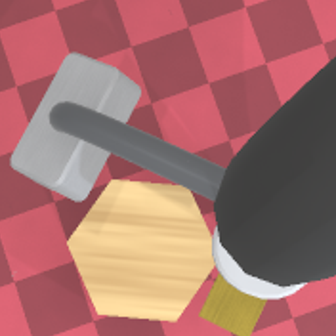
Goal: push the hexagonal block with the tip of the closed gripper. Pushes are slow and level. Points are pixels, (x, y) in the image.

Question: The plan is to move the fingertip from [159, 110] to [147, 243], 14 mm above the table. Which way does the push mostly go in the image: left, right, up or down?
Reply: down

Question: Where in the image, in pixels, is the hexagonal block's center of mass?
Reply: [145, 250]

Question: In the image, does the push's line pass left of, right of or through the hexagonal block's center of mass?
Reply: Through it

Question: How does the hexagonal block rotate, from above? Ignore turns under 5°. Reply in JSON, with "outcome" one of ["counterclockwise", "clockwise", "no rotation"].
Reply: {"outcome": "no rotation"}
